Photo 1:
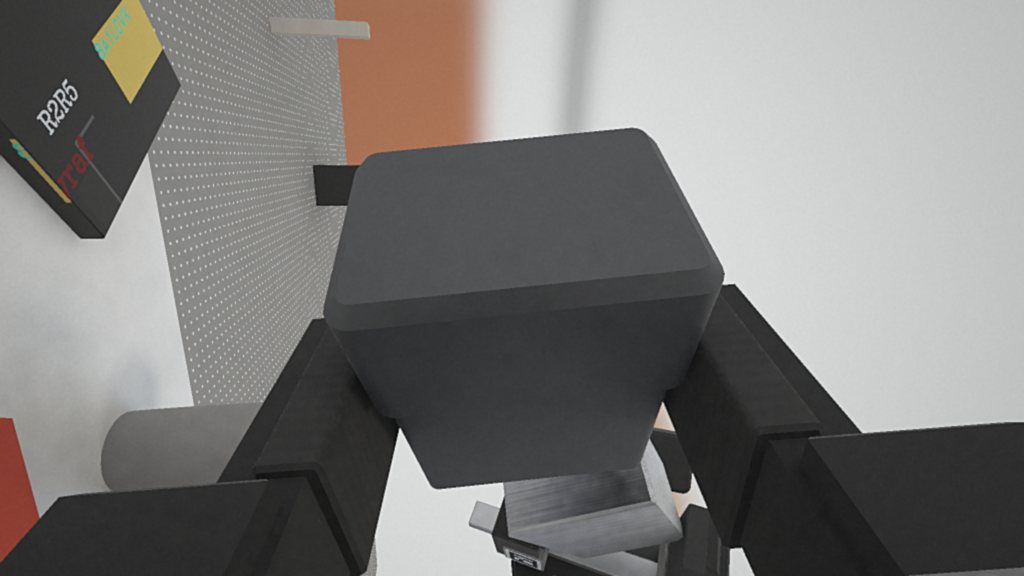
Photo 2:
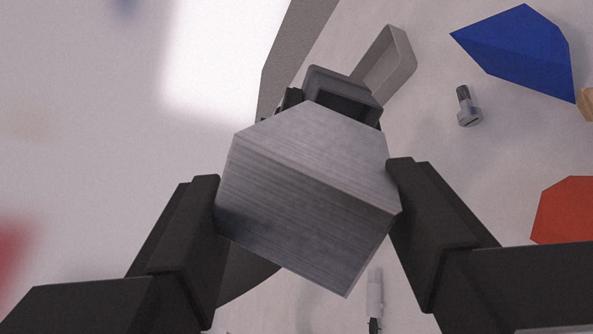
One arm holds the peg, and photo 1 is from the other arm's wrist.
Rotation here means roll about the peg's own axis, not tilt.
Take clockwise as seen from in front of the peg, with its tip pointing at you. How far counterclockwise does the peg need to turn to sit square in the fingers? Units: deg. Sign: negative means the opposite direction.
-26
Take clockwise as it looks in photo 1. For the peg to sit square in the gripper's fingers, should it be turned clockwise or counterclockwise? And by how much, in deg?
Clockwise, 26°
